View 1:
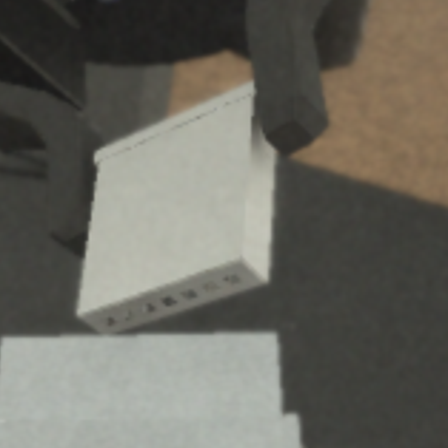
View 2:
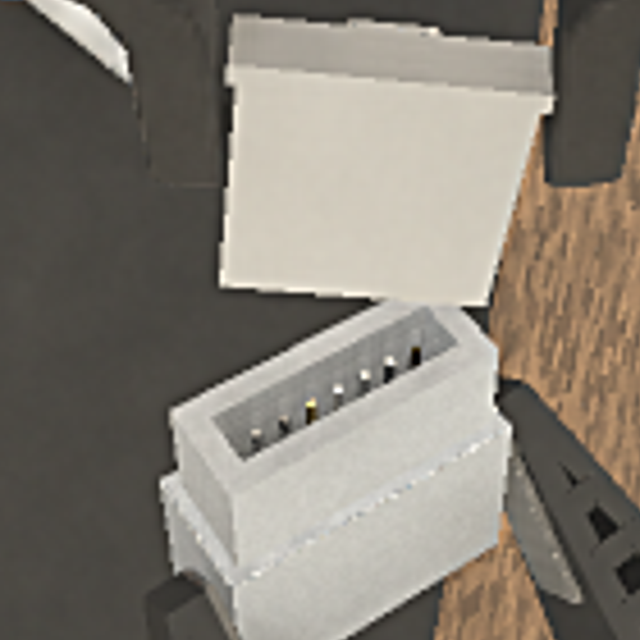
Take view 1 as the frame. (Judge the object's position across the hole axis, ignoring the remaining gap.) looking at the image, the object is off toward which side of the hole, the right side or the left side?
the right side

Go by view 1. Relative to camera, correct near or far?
Near

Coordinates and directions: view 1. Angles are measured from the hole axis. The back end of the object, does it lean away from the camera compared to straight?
No

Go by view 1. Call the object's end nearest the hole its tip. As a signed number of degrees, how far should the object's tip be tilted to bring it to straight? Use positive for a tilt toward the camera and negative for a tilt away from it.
+5°

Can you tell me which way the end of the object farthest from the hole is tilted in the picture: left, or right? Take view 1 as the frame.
Right

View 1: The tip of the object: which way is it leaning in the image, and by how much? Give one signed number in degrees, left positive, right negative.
5°

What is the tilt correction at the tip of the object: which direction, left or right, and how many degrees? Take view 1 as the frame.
Right, 5°
